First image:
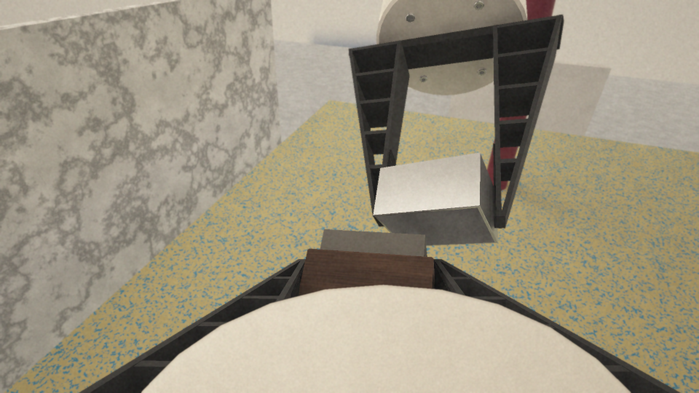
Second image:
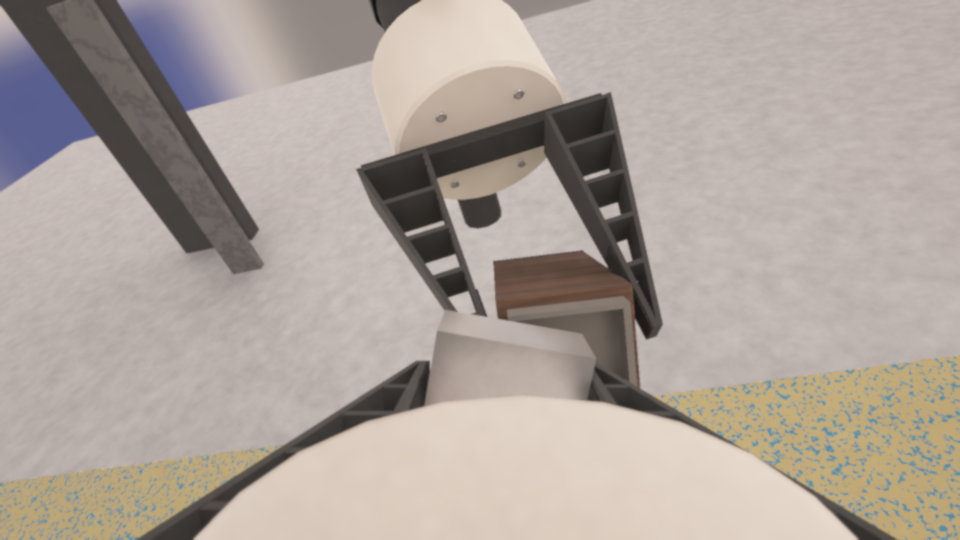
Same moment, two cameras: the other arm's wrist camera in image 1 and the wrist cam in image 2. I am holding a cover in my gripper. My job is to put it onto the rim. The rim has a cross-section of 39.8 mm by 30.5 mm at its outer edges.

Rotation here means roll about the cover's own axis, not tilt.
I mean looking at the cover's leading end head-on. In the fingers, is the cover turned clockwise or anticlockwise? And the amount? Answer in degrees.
anticlockwise, 10 degrees
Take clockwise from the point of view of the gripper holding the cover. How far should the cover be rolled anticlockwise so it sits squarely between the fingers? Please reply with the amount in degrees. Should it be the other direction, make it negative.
10
